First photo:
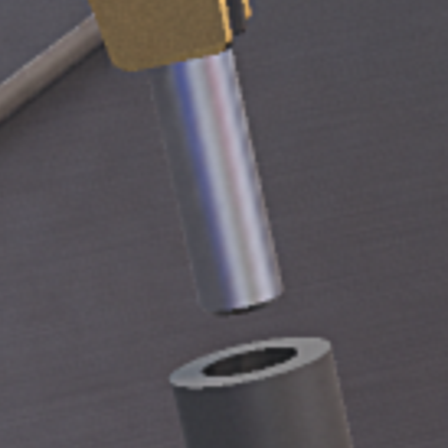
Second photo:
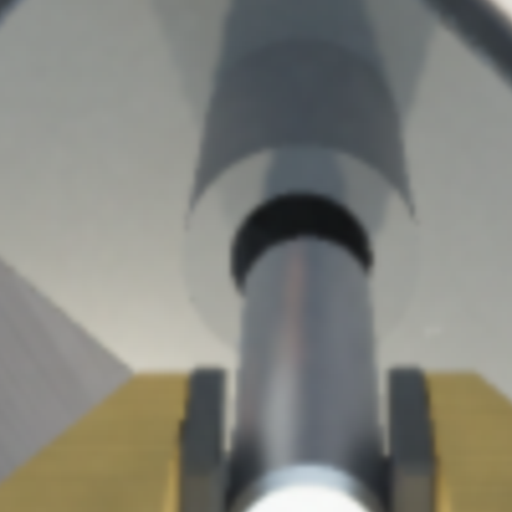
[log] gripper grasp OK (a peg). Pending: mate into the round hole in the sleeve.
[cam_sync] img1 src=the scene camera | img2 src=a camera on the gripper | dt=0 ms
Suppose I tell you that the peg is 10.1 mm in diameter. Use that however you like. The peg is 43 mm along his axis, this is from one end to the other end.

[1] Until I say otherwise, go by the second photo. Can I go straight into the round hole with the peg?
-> Yes. It's lined up and straight, so slide it straight in.
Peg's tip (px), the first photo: (243, 306)
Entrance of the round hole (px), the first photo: (249, 361)
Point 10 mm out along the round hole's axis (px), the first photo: (231, 281)
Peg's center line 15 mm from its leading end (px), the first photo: (216, 183)
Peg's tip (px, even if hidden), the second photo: (307, 295)
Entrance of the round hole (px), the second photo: (301, 260)
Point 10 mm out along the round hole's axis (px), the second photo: (300, 302)
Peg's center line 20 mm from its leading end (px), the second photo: (307, 394)
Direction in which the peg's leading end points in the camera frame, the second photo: [0.00, -0.31, 0.95]
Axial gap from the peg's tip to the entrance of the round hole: 6.7 mm
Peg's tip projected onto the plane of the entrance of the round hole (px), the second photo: (307, 267)
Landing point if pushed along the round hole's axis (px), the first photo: (255, 359)
